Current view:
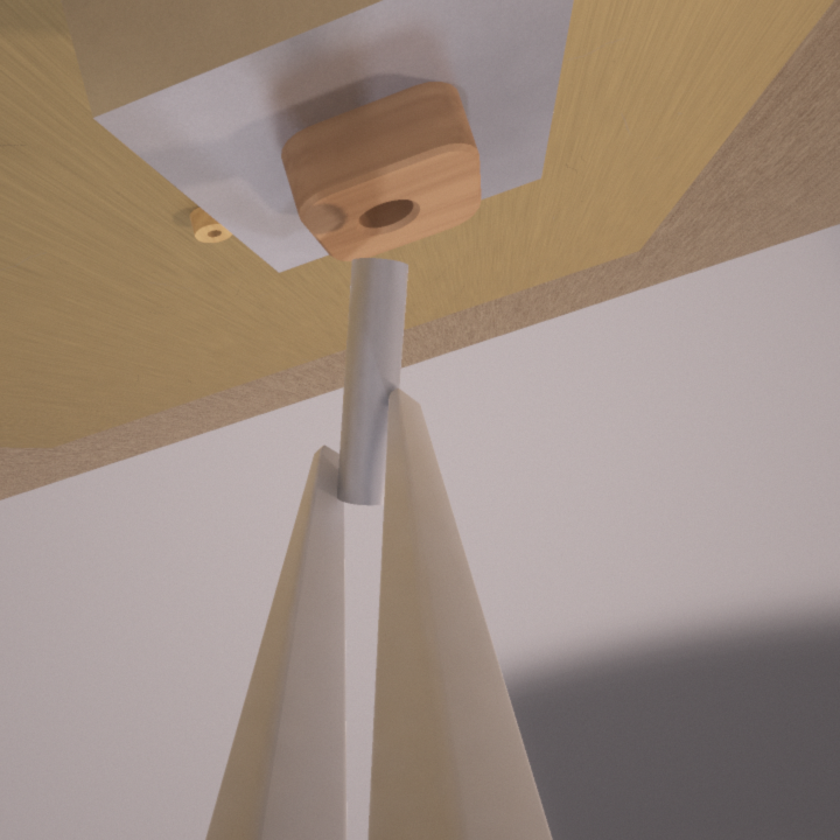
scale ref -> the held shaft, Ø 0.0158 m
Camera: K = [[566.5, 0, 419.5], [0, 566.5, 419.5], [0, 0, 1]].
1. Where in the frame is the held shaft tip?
[380, 263]

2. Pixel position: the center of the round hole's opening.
[387, 218]

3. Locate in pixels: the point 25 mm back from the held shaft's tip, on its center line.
[374, 353]

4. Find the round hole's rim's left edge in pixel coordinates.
[360, 227]

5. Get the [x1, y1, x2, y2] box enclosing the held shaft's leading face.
[352, 257, 408, 268]

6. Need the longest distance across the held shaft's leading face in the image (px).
57

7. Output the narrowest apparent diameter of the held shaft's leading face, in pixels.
9

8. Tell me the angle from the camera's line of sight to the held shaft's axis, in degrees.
81

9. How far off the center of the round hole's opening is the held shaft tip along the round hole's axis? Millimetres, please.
13.9 mm

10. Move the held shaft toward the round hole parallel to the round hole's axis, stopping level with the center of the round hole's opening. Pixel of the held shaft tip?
[365, 217]

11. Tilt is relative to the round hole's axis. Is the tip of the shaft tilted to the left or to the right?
The tip is tilted to the right.

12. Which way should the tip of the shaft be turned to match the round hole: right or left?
Left

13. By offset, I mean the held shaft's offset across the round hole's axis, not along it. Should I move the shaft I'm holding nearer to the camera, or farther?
I should move it farther.

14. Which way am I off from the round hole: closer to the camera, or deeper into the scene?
Closer to the camera.

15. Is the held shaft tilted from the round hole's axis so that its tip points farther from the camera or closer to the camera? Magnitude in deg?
11° closer

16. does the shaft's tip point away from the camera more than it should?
no
